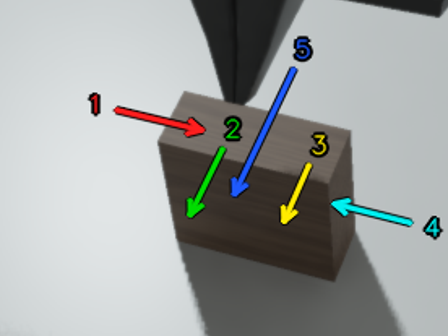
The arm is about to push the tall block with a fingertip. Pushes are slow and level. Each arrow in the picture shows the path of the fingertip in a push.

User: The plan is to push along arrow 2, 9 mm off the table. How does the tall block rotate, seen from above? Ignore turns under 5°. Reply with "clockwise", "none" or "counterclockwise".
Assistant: counterclockwise
